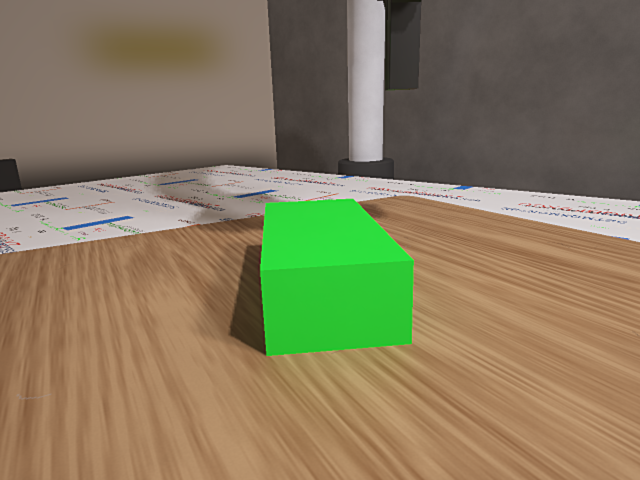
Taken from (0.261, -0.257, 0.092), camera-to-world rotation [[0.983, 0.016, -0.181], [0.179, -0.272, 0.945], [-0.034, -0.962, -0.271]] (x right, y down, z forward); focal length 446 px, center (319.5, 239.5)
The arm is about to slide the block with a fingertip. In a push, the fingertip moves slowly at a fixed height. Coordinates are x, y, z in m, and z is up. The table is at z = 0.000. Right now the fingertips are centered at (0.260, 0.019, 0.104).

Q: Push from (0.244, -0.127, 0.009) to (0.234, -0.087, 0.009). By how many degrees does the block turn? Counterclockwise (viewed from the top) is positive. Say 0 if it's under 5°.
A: 0
